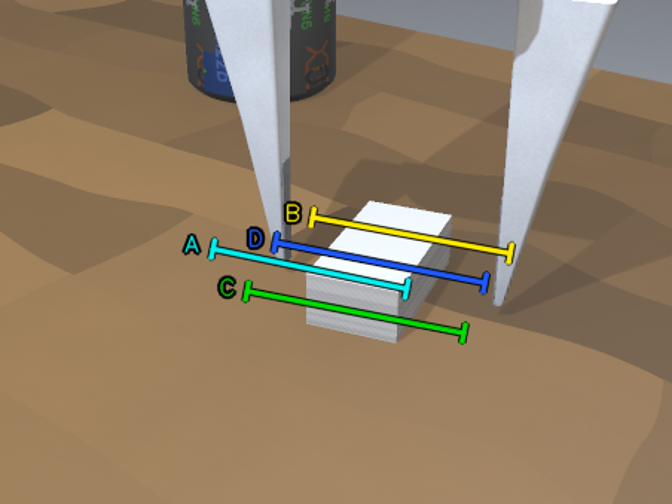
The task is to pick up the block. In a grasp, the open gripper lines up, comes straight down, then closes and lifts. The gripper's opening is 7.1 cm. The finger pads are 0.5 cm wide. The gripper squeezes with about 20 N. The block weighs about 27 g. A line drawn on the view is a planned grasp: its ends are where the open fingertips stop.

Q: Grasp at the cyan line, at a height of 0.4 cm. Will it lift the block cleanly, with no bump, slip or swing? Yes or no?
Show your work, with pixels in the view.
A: Open fingertips: (212, 248) and (406, 288)
Way in: a finger hits the block at (412, 248).
Answer: No
